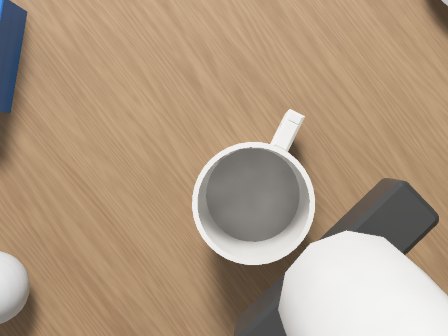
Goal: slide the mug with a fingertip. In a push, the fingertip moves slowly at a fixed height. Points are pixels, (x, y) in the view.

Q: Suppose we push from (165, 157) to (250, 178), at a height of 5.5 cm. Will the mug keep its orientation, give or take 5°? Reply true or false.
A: false
